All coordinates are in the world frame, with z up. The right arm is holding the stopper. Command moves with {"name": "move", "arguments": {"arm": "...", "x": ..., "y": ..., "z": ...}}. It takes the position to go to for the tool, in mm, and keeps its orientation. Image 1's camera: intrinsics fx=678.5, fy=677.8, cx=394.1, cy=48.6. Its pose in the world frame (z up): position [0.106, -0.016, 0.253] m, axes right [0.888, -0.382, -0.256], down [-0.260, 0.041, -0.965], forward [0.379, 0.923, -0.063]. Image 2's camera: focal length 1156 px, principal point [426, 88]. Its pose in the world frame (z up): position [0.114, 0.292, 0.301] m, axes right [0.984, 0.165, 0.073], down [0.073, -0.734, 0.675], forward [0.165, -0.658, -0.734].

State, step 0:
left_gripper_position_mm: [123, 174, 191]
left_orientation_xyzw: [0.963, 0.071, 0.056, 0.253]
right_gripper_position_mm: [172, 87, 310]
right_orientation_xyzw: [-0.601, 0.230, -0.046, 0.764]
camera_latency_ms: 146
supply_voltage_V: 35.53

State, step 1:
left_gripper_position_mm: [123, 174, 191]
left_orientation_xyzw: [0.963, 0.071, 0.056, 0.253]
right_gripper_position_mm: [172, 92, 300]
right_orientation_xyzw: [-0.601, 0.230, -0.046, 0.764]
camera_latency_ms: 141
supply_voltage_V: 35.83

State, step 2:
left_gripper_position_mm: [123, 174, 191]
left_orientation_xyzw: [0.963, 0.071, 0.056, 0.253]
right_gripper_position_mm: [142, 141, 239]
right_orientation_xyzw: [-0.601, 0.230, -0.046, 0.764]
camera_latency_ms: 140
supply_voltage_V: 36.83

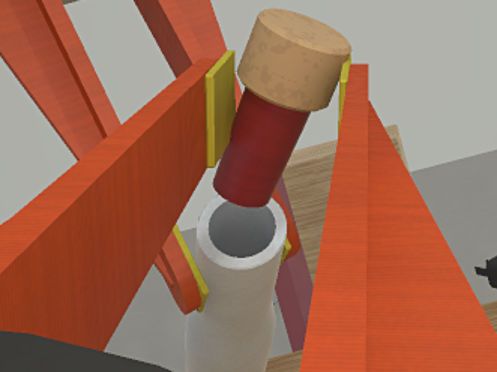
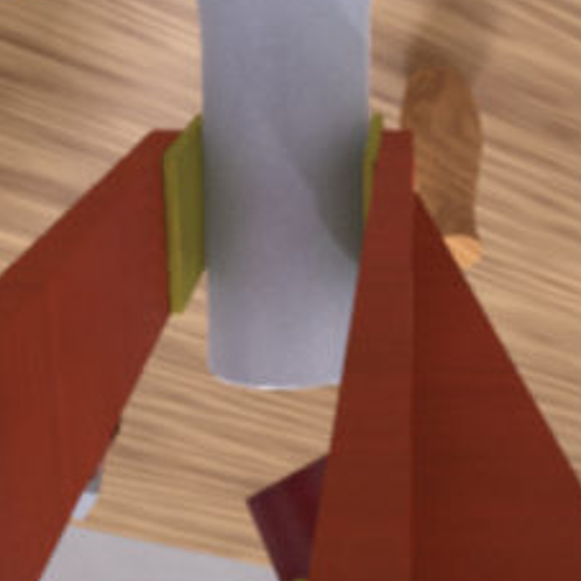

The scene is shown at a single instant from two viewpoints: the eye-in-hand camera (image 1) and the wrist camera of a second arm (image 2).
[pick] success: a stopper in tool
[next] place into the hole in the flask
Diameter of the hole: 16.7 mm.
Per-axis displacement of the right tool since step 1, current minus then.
[-30, 49, -61]
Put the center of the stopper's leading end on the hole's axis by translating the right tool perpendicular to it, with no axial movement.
{"name": "move", "arguments": {"arm": "right", "x": 142, "y": 140, "z": 237}}
